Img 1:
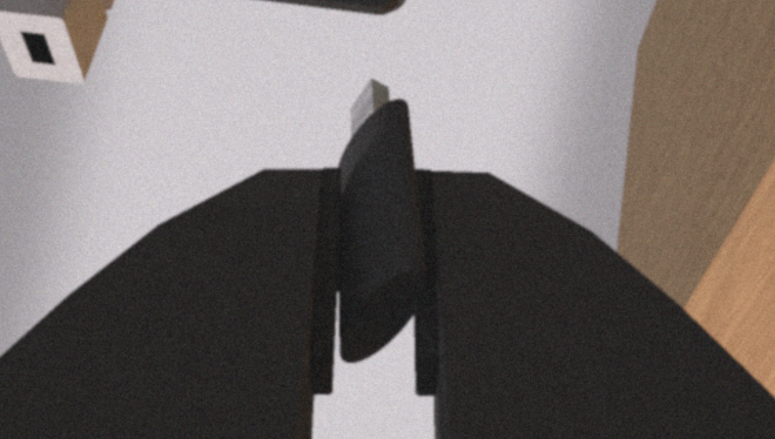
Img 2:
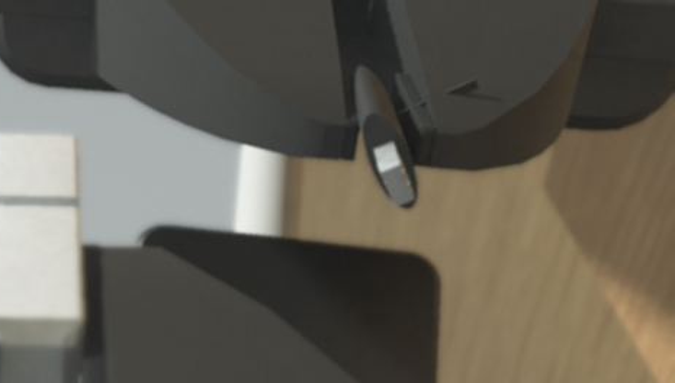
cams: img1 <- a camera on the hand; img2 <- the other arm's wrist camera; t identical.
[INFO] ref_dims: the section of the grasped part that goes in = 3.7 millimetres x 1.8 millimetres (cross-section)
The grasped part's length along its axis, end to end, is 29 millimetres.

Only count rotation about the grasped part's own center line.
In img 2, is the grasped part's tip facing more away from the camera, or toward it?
Toward
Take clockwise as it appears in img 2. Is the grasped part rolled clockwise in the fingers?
No
